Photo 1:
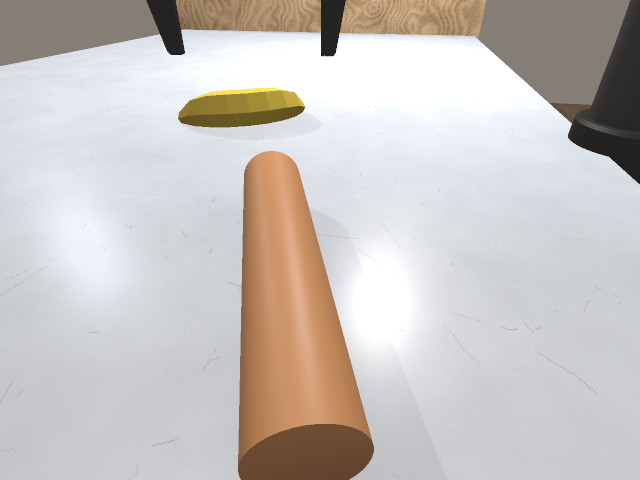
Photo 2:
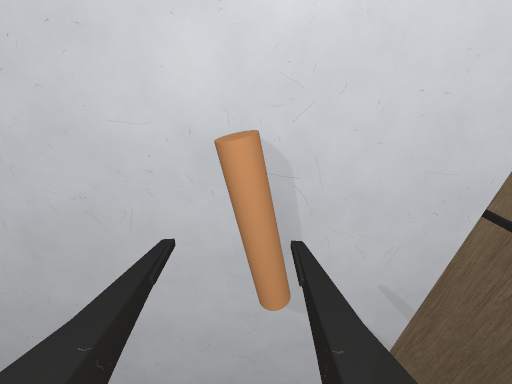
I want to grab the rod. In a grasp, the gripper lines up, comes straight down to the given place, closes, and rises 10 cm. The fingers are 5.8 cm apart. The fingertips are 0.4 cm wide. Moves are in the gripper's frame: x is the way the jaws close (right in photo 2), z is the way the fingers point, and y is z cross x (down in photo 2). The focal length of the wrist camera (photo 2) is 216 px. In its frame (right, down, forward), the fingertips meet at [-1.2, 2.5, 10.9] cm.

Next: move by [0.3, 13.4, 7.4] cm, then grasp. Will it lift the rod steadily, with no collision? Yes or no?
No
